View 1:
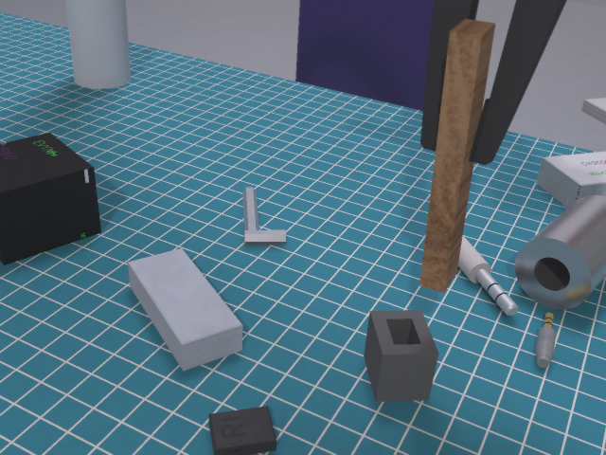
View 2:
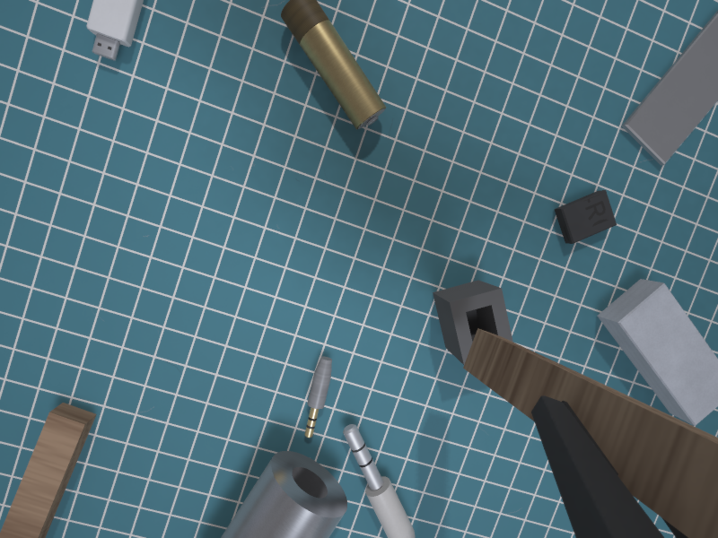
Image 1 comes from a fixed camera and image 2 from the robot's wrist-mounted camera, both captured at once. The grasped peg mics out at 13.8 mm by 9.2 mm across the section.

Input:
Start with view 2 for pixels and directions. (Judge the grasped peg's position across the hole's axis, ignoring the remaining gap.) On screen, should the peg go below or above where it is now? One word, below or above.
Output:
above
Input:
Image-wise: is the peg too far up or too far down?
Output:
Too far down
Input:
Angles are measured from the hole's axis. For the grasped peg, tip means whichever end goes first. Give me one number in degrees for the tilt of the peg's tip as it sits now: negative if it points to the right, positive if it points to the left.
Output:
+3°
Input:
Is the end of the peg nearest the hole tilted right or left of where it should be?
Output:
left
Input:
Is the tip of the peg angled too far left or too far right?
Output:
Too far left
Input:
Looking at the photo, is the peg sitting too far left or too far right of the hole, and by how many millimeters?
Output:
Too far left, 9.5 mm
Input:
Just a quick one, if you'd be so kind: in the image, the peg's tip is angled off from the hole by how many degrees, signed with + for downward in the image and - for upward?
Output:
+2°
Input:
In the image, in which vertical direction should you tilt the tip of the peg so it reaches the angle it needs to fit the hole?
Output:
Up
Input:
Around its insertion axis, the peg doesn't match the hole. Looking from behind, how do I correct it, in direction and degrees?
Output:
Counter-clockwise by 35°
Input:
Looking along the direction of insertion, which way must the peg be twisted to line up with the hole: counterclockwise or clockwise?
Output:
counterclockwise
